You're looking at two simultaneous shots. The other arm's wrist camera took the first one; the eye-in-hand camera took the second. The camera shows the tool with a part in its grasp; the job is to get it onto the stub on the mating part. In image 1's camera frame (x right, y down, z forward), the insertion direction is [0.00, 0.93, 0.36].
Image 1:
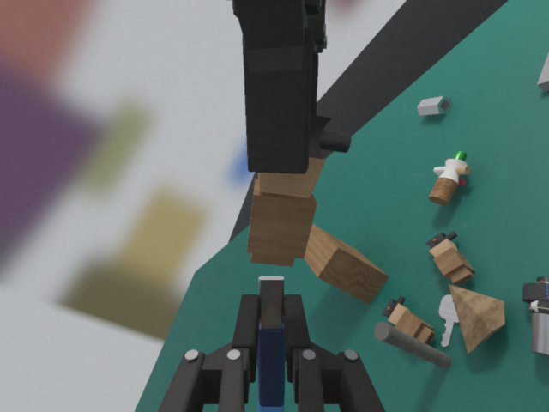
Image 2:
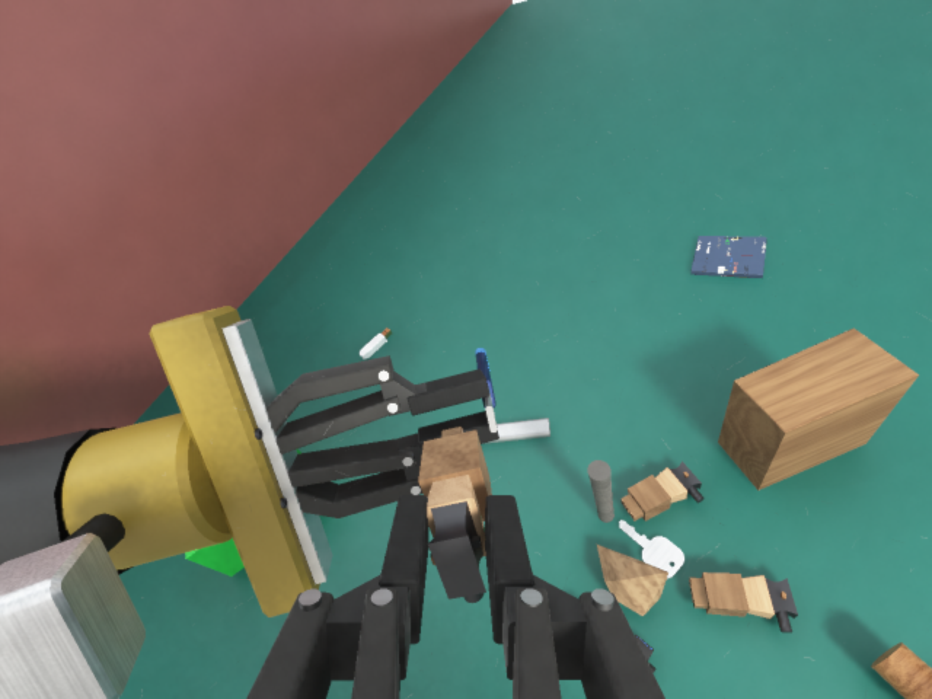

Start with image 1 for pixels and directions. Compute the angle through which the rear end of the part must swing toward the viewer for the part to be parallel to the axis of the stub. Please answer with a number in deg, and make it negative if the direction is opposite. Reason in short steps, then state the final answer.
If it were straight, the part would be seen about 59° from end-on
It's seen about 58° from end-on
Its rear end leans 59 - 58 = 1° toward the viewer, so its leading end points away from the viewer
=> -1
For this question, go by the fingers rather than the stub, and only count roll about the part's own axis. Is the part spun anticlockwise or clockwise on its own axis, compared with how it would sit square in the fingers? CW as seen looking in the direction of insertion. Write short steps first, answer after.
Across its leading end, its midline runs from [250, 257] to [292, 262]
Square in the fingers, that would run from [251, 254] to [291, 264]
So it's rolled about 15° anticlockwise
=> anticlockwise
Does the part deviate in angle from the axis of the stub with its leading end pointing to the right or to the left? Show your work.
Leading end at [271, 259]
30 mm back along its center line: [283, 191]
If it were straight, that would be at [271, 190]
The difference has a component of 11.6 px to the right
At about 2.66 px/mm, that's 11.6 / 2.66 = 4.4 mm
Its rear end leans asin(4.4 / 30) = 8° that way, so its leading end points to the left
=> left
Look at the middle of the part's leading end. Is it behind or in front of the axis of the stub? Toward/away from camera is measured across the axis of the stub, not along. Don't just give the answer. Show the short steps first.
Image 1: leading end at [271, 259], stub at [271, 278]
Image 2: leading end at [457, 446], stub at [491, 419]
Let g be the gap along the axis, d the offset away from image 1's camera, and s the offset to the right in image 1
s ≈ 0.0 mm
In image 1 it looks 7.4 mm out along the axis: 0.82 g + 0.57 d = 7.4
In image 2 it looks -14.9 mm across the axis (right is positive): 1.0 d + 0.06 s = -14.9
Solving: g = 19.4 mm, d = -14.9 mm
=> in front
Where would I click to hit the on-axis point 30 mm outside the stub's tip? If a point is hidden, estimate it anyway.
[271, 222]
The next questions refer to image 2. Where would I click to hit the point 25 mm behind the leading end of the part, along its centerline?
[457, 488]
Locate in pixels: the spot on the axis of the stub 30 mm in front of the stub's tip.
[496, 451]
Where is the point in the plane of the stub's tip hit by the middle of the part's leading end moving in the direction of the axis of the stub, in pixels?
[457, 426]
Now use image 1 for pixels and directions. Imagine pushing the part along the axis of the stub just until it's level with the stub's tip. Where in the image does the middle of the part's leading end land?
[271, 298]
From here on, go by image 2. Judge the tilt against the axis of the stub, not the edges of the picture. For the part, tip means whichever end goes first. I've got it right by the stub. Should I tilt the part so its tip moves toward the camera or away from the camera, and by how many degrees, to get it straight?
Tip away from the camera, 8°
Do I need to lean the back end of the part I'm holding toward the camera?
Yes.
